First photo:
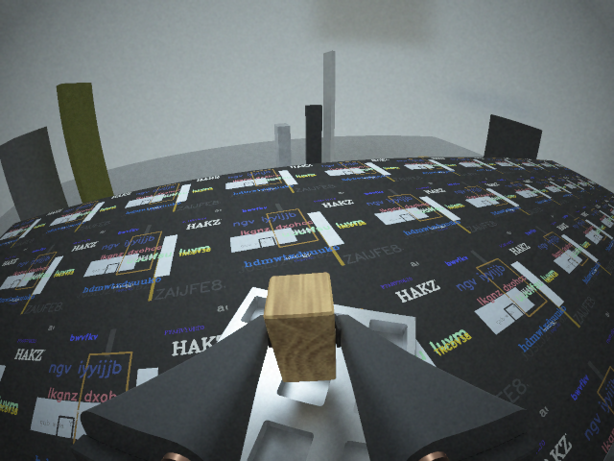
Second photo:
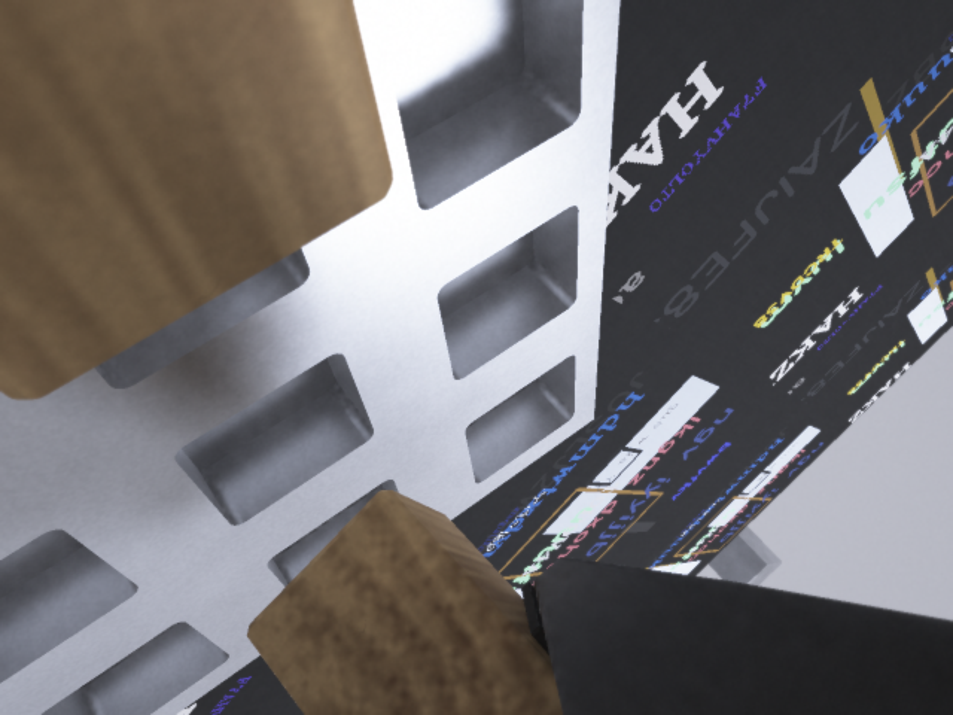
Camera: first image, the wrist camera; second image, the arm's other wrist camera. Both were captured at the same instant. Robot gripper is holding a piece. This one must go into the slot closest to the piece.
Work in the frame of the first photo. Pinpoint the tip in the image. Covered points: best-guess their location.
(309, 361)
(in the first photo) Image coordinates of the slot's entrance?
(305, 380)
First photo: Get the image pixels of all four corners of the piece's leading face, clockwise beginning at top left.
(286, 344), (331, 341), (334, 379), (284, 381)
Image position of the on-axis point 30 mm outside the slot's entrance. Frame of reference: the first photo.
(305, 354)
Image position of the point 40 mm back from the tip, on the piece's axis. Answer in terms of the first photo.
(300, 306)
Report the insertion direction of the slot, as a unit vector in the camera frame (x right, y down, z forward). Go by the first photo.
[0.01, 0.86, 0.52]
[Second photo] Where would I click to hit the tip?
(351, 565)
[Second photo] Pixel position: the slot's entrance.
(284, 444)
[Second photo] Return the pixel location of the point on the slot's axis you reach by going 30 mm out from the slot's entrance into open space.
(389, 600)
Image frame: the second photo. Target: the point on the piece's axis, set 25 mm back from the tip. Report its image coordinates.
(469, 705)
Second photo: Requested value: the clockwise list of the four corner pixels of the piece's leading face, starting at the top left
(380, 489), (438, 515), (327, 629), (246, 626)
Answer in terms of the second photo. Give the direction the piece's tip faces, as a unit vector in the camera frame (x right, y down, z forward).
[-0.67, -0.63, 0.40]
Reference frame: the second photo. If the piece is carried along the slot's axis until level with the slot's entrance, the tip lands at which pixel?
(278, 454)
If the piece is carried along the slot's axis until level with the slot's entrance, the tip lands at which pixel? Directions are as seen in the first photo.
(309, 379)
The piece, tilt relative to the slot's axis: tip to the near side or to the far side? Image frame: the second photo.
near side
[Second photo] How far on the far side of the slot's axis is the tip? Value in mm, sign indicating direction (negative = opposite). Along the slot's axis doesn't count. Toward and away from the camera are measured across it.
1.4
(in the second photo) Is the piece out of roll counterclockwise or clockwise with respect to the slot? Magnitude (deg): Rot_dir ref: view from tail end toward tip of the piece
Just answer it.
counterclockwise, 16.9°
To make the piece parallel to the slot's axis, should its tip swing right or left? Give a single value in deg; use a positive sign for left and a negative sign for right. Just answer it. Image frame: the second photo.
-5.8
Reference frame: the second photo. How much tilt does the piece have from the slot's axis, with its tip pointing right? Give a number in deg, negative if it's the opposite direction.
-5.8
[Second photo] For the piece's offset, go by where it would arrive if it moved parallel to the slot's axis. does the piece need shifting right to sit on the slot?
yes
